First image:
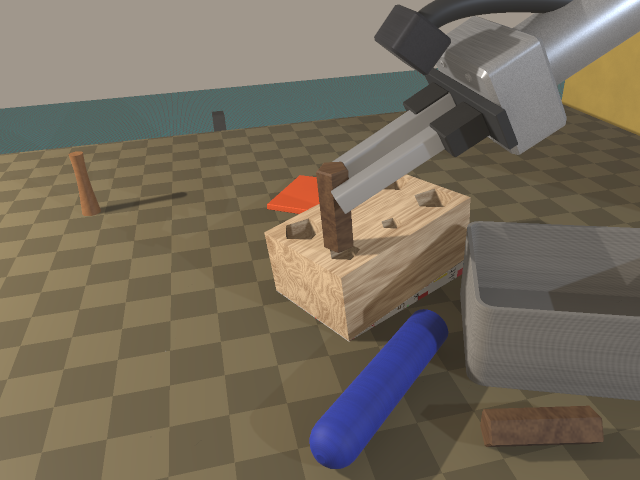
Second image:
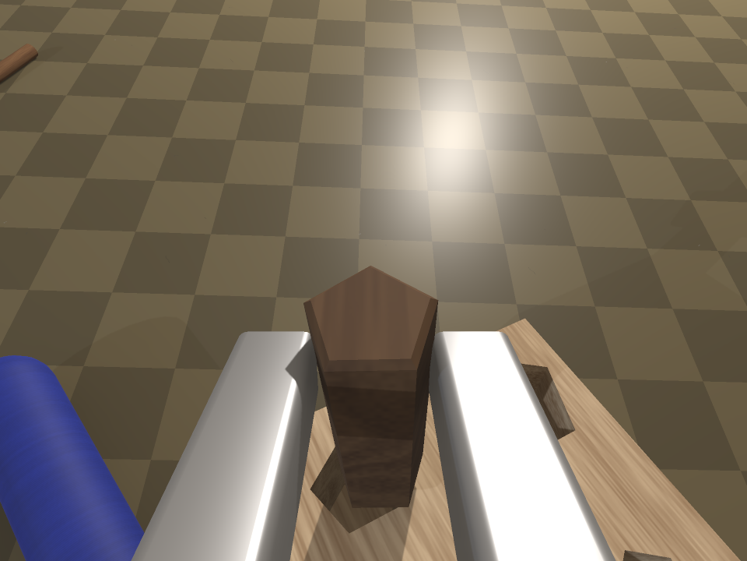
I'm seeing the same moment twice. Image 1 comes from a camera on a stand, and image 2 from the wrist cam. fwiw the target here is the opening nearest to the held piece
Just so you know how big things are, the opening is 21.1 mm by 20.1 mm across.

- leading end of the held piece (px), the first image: (339, 245)
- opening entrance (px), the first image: (343, 251)
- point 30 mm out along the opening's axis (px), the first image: (339, 212)
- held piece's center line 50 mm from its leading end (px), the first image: (333, 179)
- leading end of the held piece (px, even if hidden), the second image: (380, 470)
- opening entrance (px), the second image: (358, 481)
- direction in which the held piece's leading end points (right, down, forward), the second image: [0.03, 0.66, 0.75]
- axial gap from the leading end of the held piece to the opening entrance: 3 mm
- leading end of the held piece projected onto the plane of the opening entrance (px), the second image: (380, 474)
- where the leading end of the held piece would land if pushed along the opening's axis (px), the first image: (339, 248)
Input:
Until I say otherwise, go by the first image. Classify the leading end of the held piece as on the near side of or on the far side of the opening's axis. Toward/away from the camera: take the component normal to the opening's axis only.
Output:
far side
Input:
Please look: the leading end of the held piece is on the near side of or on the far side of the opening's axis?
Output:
far side
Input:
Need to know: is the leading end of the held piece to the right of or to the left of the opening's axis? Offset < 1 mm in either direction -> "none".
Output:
left
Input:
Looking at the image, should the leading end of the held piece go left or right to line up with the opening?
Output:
right
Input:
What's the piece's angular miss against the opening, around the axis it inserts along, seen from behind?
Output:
26.6 degrees clockwise
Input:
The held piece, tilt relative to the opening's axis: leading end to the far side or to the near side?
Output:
far side
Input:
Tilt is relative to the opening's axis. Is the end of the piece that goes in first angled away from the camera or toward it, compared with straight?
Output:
away
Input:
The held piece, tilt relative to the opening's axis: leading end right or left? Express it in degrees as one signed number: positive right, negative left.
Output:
-1.4
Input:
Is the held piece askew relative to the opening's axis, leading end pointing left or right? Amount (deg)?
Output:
left, 1.4 deg
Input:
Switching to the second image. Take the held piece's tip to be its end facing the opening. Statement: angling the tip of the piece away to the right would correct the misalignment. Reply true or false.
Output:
false
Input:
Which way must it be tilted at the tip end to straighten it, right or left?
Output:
left
